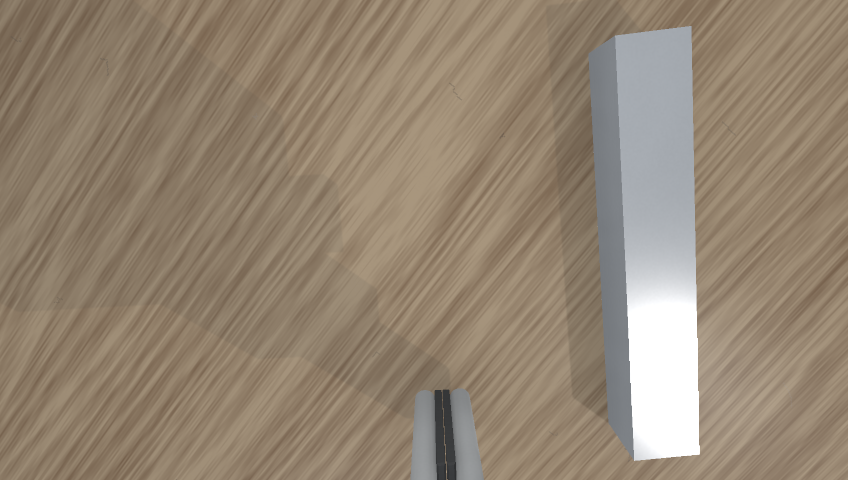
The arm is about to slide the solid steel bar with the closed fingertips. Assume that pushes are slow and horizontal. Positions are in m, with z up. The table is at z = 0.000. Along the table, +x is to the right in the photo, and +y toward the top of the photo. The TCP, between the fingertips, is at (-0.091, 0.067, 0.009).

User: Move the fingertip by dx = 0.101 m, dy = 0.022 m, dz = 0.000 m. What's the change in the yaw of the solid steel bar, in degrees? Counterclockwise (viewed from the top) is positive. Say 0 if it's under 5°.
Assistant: 41
